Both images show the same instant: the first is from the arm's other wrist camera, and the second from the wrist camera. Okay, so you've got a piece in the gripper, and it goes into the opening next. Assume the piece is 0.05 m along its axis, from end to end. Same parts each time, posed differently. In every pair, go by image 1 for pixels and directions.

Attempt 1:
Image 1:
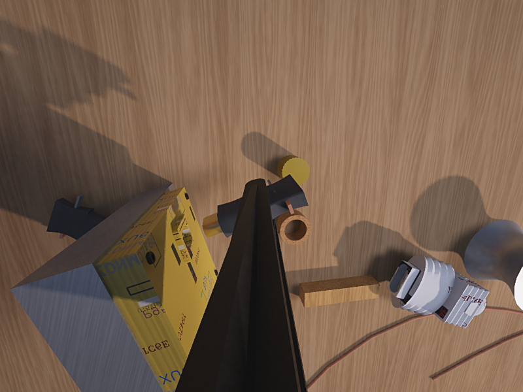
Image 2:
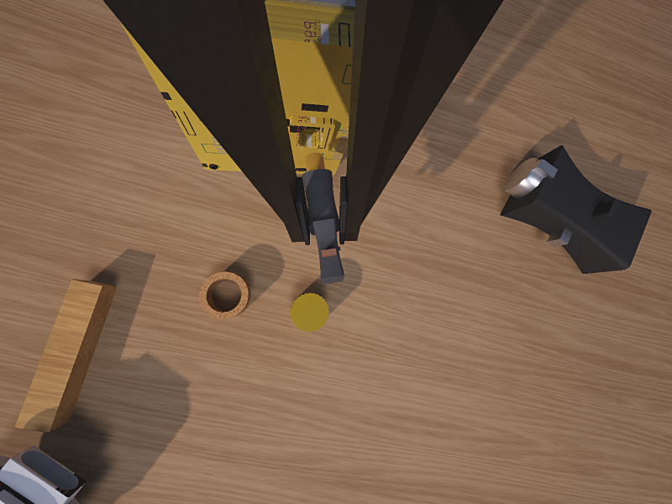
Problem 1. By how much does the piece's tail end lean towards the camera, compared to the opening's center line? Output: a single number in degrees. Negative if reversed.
5
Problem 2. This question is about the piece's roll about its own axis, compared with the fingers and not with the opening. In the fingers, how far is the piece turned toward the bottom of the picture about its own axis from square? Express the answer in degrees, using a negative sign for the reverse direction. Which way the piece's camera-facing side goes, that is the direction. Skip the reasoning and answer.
0
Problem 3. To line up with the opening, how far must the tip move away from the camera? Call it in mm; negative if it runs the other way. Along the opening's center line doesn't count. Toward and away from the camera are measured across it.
1.4

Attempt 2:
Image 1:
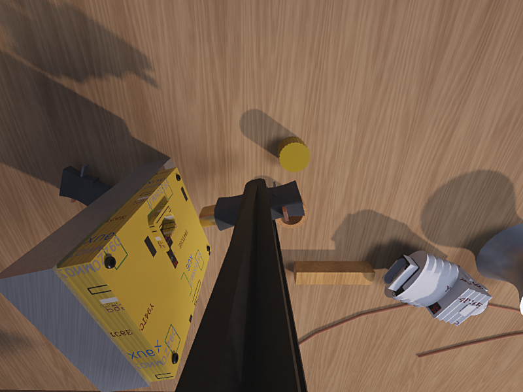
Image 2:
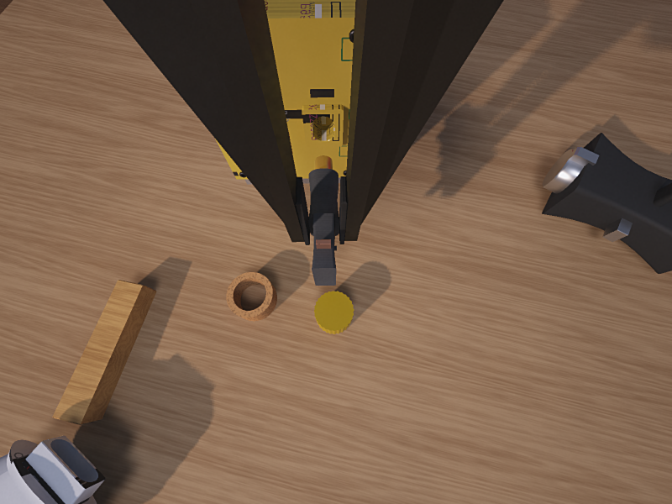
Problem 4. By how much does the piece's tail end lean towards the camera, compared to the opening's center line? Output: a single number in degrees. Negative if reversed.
0
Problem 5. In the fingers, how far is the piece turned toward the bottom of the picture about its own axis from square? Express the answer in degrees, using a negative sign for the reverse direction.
0
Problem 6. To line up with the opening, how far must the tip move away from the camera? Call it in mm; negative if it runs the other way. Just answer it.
0.0
